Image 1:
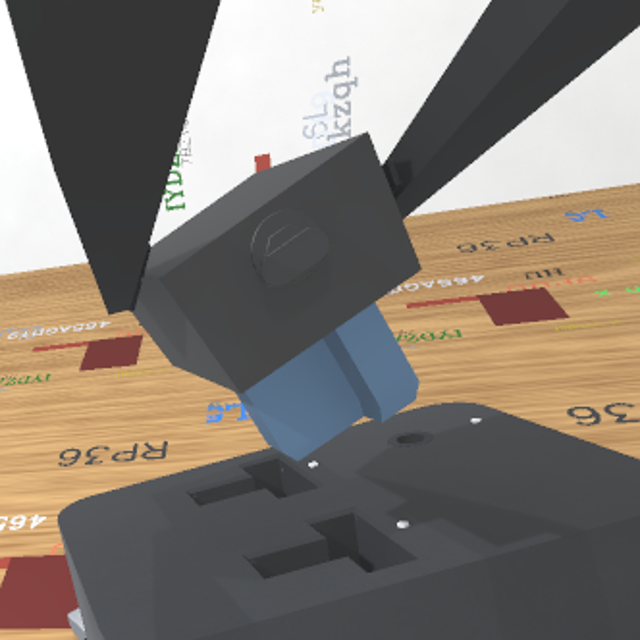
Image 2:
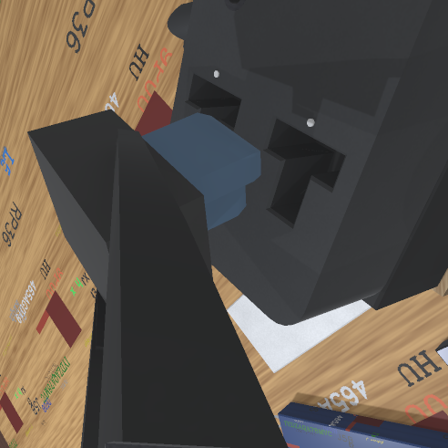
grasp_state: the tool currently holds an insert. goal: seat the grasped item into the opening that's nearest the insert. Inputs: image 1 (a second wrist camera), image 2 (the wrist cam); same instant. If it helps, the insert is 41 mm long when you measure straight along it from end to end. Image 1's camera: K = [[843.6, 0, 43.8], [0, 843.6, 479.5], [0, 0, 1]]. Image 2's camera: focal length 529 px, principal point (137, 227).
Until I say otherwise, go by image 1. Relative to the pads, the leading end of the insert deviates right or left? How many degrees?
right, 21°
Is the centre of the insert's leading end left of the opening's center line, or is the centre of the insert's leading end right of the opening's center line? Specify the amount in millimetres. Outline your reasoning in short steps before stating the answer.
Leading end at (338, 424), opening at (321, 548)
Gap along the axis ≈ 21.9 mm
Pushed straight in, it lands at (353, 540)
Its miss has a component of 33.0 px right
Scale that way ≈ 5.9 px/mm
Offset = 33.0 / 5.9 = 5.6 mm
=> right, 5.6 mm
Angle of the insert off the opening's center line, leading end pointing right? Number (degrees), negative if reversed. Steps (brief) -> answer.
Leading end at (338, 424)
30 mm back along its center line: (249, 275)
If it were straight, that would be at (315, 247)
The difference has a component of 69.5 px left
At about 6.54 px/mm, that's 69.5 / 6.54 = 10.6 mm
Its rear end leans asin(10.6 / 30) = 21° that way, so its leading end points right
=> 21
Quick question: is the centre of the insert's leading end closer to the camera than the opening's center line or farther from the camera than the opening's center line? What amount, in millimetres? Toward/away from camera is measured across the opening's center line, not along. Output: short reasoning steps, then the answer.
Image 1: leading end at (338, 424), opening at (321, 548)
Image 2: leading end at (236, 167), opening at (292, 177)
Let g be the gap along the axis, d the offset away from image 1's camera, and s the offset to the right in image 1
s ≈ 5.6 mm
In image 1 it looks 20.4 mm out along the axis: 0.9 g + 0.44 d - 0.01 s = 20.4
In image 2 it looks -4.7 mm across the axis (down is positive): -0.83 d - 0.56 s = -4.7
Solving: g = 21.8 mm, d = 1.9 mm
=> farther, 1.9 mm
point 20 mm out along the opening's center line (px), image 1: (306, 443)
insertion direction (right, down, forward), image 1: [0.23, 0.92, 0.32]
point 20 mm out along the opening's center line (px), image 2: (235, 187)
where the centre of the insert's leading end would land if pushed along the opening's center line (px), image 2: (300, 158)
